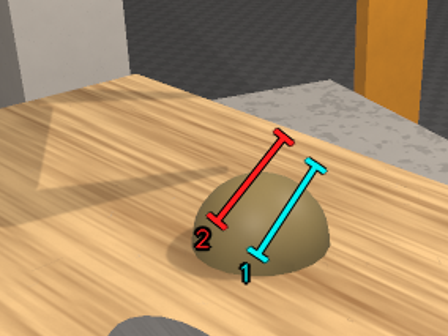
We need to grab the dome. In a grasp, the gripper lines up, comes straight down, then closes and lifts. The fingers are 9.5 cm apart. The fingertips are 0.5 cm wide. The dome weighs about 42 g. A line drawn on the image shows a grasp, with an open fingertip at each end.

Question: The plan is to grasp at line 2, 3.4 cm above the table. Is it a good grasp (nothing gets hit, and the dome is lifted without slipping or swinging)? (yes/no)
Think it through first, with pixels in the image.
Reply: Open fingertips: (216, 221) and (283, 137)
Way in: clear.
Between the pads: nothing. They close 0.2 cm short of it.
Answer: no
